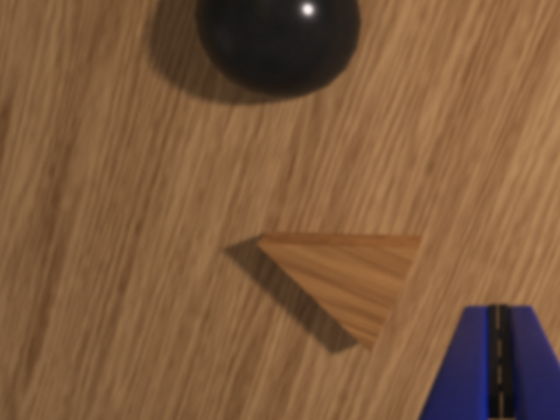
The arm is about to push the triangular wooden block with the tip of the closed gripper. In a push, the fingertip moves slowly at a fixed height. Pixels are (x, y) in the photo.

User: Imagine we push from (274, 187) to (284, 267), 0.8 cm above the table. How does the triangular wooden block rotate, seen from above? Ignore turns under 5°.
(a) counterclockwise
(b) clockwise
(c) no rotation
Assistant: a

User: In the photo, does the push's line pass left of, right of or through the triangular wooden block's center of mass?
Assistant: Left of it

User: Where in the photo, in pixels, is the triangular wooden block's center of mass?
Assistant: (352, 275)

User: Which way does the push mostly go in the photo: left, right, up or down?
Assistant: down
